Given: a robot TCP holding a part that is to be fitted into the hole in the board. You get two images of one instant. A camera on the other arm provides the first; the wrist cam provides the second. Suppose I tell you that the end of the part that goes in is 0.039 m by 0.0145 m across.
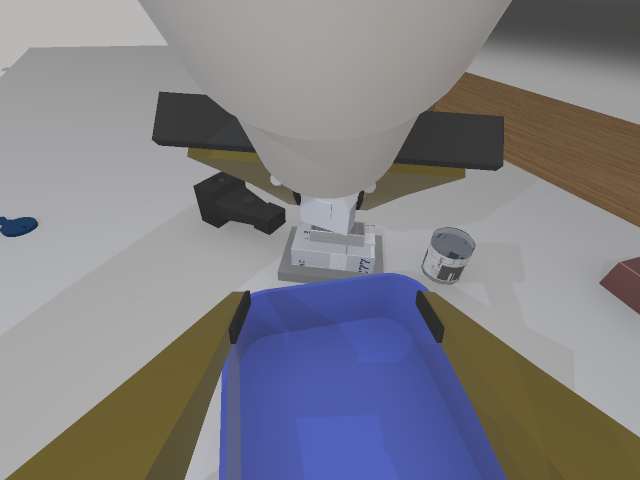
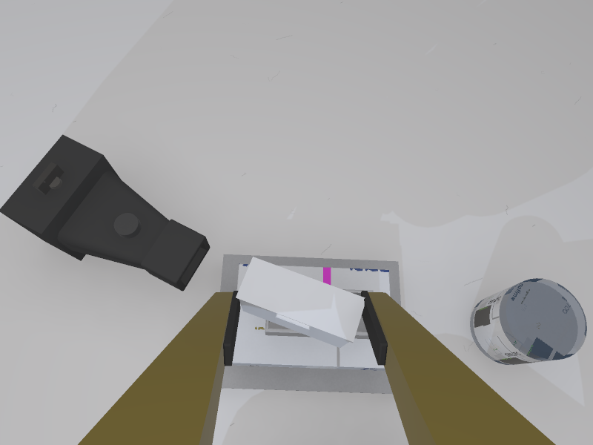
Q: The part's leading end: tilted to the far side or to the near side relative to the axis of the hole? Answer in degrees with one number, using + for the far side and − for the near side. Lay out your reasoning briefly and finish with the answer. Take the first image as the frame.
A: Leading end at (327, 223)
20 mm back along its center line: (328, 201)
If it were straight, that would be at (328, 201)
The difference has a component of 0.0 px to the far side
At about 0.75 px/mm, that's 0.0 / 0.75 = 0.0 mm
Its back end leans asin(0.0 / 20) = 0° that way
Answer: 0
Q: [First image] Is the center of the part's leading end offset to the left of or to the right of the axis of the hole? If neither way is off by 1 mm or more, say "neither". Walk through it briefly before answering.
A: Leading end at (327, 223), hole at (338, 226)
Gap along the axis ≈ 2.2 mm
Pushed straight in, it lands at (326, 225)
Its miss has a component of 11.5 px left
Scale that way ≈ 1.27 px/mm
Offset = 11.5 / 1.27 = 9.1 mm
Answer: left
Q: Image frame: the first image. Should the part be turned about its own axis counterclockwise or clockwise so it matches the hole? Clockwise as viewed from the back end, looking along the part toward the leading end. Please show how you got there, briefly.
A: Across its leading end, its midline runs from (304, 216) to (350, 230)
Matched to the hole, that would run from (302, 220) to (351, 226)
So it's rolled about 18° clockwise
Answer: counterclockwise
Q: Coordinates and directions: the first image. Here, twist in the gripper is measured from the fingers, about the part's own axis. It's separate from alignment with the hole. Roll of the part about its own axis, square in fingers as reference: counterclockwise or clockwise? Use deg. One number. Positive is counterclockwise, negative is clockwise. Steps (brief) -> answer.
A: Across its leading end, its midline runs from (304, 216) to (350, 230)
Square in the fingers, that would run from (302, 221) to (351, 225)
So it's rolled about 21° clockwise
Answer: -21
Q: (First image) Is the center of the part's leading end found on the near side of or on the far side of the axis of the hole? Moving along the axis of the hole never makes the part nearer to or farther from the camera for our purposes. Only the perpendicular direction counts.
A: near side
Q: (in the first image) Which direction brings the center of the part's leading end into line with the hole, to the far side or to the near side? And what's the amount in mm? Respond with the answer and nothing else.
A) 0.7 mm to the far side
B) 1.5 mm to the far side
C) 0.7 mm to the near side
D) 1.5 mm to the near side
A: A
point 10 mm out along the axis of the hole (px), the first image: (339, 215)
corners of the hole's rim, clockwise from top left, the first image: (314, 217), (363, 223), (363, 234), (312, 229)
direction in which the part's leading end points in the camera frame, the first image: [-0.05, 0.75, 0.66]
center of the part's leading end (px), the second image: (297, 311)
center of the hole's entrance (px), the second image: (320, 310)
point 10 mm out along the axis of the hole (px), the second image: (323, 305)
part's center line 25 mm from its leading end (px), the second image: (301, 298)
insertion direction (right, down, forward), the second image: [-0.03, 0.36, 0.93]
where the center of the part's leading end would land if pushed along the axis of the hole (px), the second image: (297, 312)
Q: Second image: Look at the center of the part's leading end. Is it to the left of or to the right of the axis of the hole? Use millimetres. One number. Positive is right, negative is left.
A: -9.0
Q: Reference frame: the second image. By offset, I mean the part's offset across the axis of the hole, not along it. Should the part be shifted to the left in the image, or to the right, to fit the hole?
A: It should be shifted to the right.
